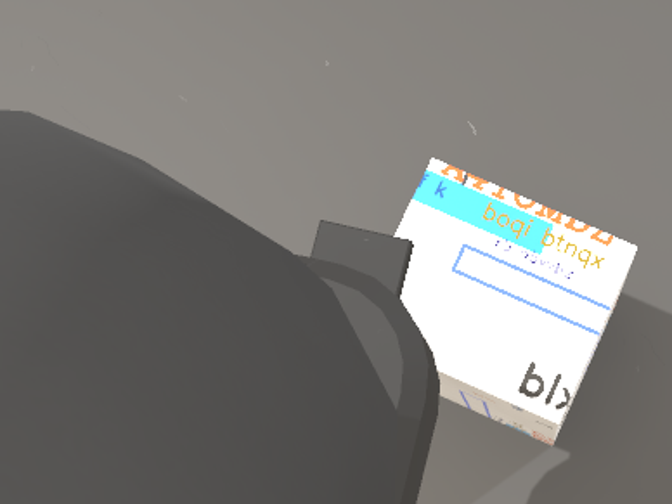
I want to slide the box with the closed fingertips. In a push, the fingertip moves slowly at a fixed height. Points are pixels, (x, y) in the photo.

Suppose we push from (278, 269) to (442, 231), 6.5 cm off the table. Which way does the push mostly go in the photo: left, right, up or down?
right

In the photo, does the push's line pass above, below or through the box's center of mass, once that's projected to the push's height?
Above it

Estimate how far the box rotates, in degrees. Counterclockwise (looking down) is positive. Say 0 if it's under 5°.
-15
